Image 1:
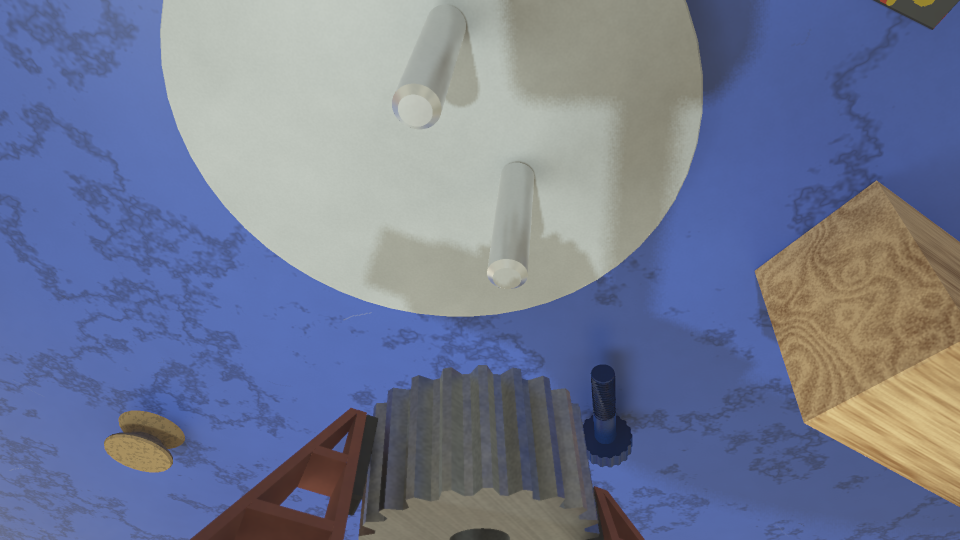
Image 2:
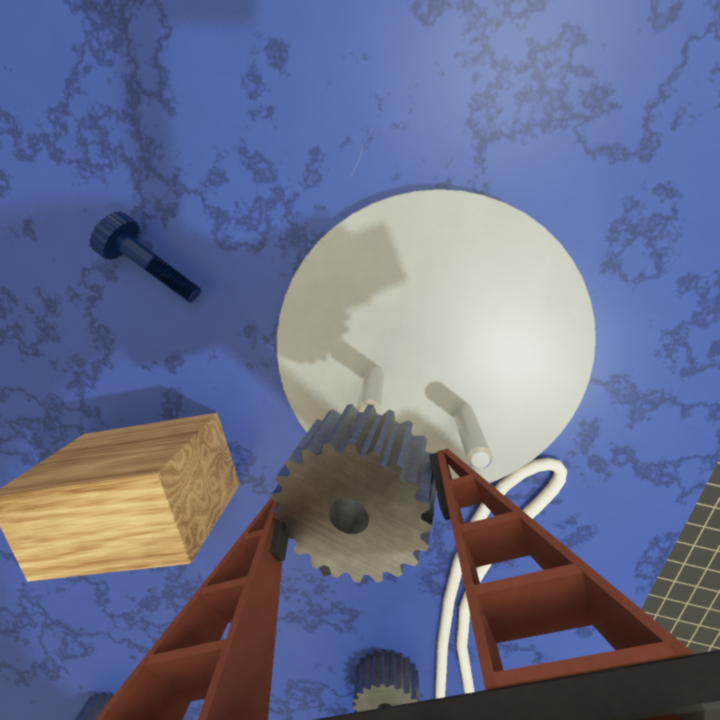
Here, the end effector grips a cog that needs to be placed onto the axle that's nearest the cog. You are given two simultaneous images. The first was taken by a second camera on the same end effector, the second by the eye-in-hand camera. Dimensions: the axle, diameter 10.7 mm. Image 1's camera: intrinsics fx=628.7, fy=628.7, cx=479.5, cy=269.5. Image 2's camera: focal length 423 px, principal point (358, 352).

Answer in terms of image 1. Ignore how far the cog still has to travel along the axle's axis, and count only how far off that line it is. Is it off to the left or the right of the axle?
left
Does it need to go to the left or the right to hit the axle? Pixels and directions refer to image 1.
right
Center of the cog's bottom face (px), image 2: (367, 467)
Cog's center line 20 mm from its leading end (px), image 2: (351, 508)
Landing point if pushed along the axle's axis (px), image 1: (494, 276)
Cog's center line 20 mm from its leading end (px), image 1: (479, 522)
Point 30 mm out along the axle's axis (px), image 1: (497, 370)
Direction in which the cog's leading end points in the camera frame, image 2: [0.23, -0.31, 0.92]
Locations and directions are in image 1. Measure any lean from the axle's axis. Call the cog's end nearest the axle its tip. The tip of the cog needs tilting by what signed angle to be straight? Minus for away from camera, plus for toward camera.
-4°
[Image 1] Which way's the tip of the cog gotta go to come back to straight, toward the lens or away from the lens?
Away
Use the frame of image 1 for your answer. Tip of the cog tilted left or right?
Left
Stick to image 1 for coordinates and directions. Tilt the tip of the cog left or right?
Right
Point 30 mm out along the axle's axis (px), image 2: (362, 448)
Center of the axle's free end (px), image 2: (368, 412)
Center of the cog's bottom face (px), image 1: (476, 425)
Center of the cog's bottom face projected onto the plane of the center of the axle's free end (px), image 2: (374, 408)
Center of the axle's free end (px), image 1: (506, 278)
